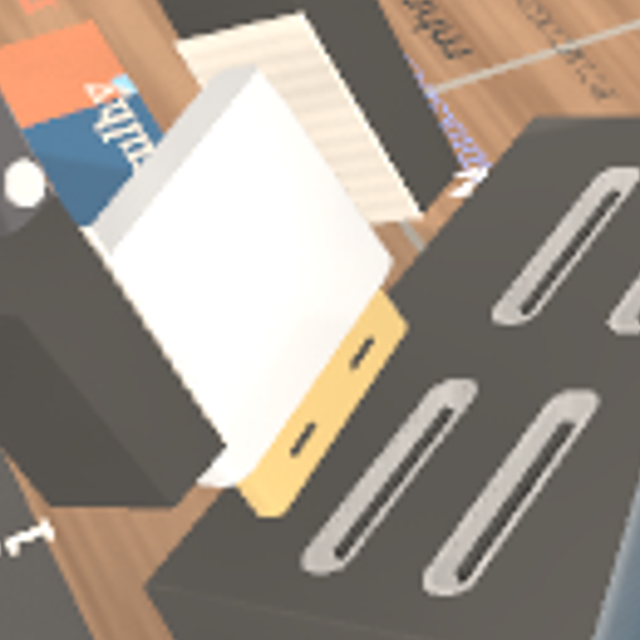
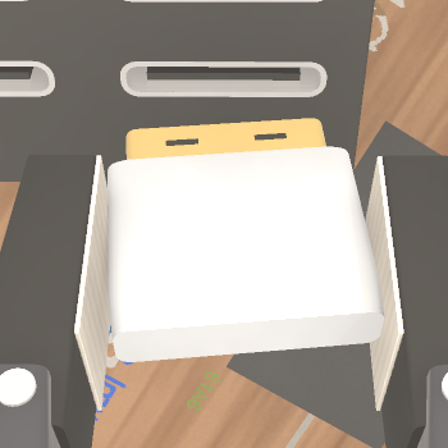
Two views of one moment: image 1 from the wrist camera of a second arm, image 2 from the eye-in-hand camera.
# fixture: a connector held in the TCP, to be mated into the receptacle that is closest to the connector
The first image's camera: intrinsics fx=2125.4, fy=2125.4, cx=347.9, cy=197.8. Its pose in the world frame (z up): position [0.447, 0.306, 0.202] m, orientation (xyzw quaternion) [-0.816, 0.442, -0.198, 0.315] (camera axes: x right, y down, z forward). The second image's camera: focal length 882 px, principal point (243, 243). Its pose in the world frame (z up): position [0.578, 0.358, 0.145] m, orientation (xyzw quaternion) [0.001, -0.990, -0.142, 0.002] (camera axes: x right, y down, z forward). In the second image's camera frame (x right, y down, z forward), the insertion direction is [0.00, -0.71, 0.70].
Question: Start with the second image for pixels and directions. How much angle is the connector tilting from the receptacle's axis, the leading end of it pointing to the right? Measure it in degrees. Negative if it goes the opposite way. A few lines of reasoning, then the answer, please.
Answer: Leading end at (224, 133)
30 mm back along its center line: (243, 283)
If it were straight, that would be at (221, 270)
The difference has a component of 22.1 px to the right
At about 7.25 px/mm, that's 22.1 / 7.25 = 3.0 mm
Its back end leans asin(3.0 / 30) = 6° that way, so its leading end points to the left
=> -6

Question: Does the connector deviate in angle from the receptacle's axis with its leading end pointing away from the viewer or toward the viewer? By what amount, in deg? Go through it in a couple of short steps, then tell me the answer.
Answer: If it were straight, the connector would be seen about 38° from end-on
It's seen about 44° from end-on
Its back end leans 44 - 38 = 6° away from the viewer, so its leading end points toward the viewer
=> 6° toward

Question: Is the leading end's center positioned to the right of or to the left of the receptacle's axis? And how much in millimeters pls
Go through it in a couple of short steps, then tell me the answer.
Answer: Leading end at (224, 133), receptacle at (223, 79)
Gap along the axis ≈ 8.1 mm
Pushed straight in, it lands at (225, 102)
Its miss has a component of 1.9 px to the right
Scale that way ≈ 6.06 px/mm
Offset = 1.9 / 6.06 = 0.3 mm
=> 0.3 mm right

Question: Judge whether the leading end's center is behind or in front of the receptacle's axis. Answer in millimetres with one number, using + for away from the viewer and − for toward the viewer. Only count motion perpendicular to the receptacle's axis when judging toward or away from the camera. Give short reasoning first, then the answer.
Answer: The second image: leading end at (224, 133), receptacle at (223, 79)
The first image: leading end at (335, 418), receptacle at (391, 472)
Let g be the gap along the axis, d the offset away from the second image's camera, and s the offset to the right in the second image
s ≈ 0.3 mm
In the second image it looks 8.4 mm out along the axis: 0.58 g + 0.82 d = 8.4
In the first image it looks 8.6 mm out along the axis: 0.82 g + 0.45 d - 0.36 s = 8.6
Solving: g = 8.2 mm, d = 4.5 mm
=> 4.5
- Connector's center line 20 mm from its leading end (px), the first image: (246, 296)
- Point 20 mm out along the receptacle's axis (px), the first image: (327, 341)
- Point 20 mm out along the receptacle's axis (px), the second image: (221, 158)
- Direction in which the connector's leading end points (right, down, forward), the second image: [-0.10, -0.78, 0.62]
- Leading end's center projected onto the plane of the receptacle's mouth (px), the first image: (361, 469)

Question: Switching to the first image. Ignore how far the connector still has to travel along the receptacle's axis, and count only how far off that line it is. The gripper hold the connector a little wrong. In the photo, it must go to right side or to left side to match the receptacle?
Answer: Right side
